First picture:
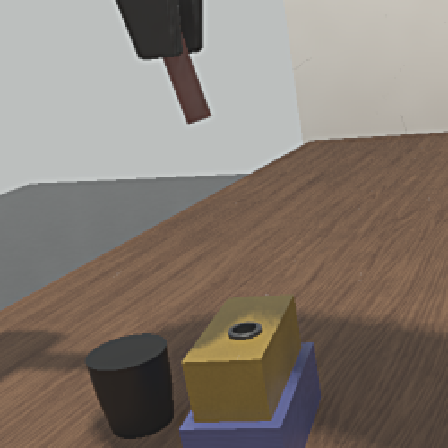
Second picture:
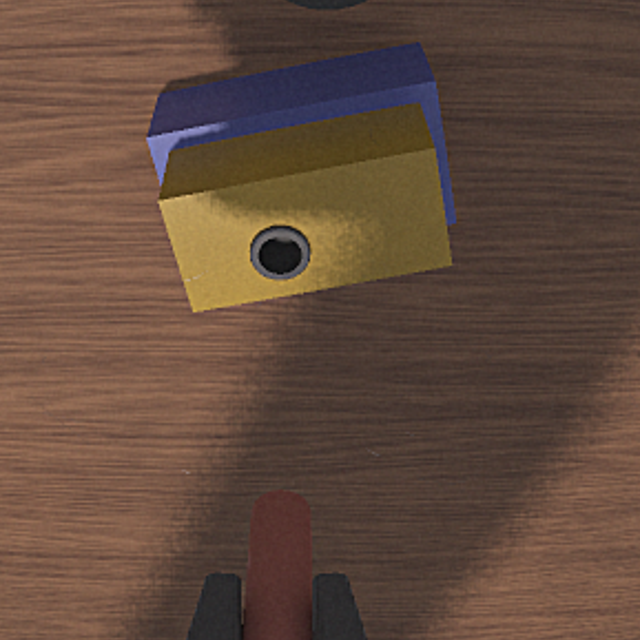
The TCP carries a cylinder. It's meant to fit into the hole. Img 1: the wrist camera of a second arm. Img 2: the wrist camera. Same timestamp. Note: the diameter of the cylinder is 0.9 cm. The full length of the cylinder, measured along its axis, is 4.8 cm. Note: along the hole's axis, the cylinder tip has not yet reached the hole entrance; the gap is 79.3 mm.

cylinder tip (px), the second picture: (281, 514)
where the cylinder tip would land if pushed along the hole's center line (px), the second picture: (279, 243)
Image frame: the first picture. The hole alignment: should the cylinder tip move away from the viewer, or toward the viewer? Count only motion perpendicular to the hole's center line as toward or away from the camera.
toward
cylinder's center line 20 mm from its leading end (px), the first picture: (178, 63)
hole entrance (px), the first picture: (244, 328)
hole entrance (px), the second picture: (280, 255)
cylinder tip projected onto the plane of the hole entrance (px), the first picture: (237, 328)
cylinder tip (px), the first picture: (199, 120)
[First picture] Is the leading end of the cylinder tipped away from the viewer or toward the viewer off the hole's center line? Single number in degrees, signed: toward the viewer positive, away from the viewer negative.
5.1
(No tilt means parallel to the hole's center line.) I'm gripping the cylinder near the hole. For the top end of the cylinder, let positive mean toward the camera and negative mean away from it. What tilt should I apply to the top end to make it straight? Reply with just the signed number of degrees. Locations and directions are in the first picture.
5.1
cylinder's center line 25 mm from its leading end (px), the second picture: (278, 623)
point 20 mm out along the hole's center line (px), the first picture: (235, 279)
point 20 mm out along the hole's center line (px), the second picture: (280, 307)
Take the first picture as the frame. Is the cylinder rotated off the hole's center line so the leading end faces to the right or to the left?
right
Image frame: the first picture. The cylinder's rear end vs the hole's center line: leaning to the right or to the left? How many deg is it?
left, 10.4°
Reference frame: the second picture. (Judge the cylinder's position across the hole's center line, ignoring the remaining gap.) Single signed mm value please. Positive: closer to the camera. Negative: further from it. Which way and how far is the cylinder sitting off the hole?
3.0
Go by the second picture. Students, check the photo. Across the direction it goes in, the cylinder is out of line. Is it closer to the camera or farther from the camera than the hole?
Closer
